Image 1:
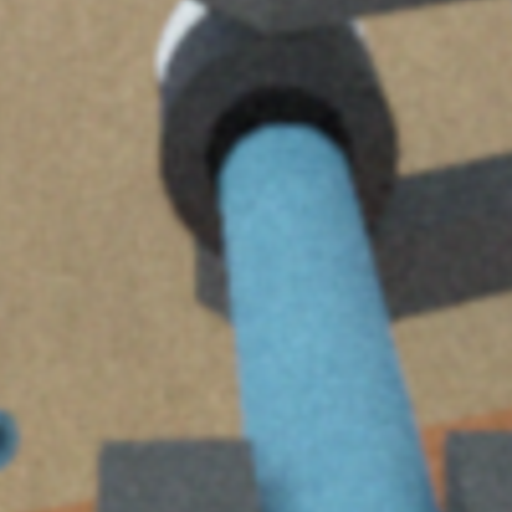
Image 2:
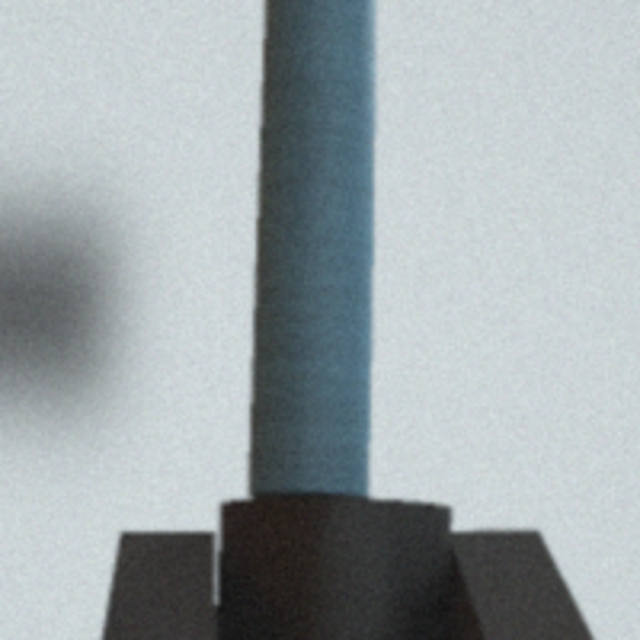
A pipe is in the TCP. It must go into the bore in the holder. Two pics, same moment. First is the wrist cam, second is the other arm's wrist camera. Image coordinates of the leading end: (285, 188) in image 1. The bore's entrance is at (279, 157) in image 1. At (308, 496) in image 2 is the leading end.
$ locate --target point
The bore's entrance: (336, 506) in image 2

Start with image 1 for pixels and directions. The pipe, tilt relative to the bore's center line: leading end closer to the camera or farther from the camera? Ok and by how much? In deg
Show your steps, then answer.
If it were straight, the pipe would be seen about 18° from end-on
It's seen about 18° from end-on
Its tail end leans 18 - 18 = 0°
Final answer: 0°
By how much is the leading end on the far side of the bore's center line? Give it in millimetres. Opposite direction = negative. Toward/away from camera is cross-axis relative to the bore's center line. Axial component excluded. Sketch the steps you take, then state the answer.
Image 1: leading end at (285, 188), bore at (279, 157)
Image 2: leading end at (308, 496), bore at (336, 506)
Let g be the gap along the axis, d the offset away from image 1's camera, and s the offset to the right in image 1
s ≈ 0.1 mm
In image 1 it looks 3.6 mm out along the axis: 0.3 g + 0.95 d = 3.6
In image 2 it looks 1.1 mm out along the axis: 1.0 g + 0.02 d + 0.08 s = 1.1
Solving: g = 1.0 mm, d = 3.5 mm
Final answer: 3.5
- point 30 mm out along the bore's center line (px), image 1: (295, 245)
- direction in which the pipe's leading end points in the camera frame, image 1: [-0.05, -0.34, 0.94]
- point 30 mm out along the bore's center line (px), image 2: (340, 262)
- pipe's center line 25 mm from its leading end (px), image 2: (313, 290)
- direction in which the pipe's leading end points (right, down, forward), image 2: [-0.03, 0.99, -0.14]
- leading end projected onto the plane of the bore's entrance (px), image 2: (308, 505)
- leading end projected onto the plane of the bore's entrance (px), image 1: (285, 185)
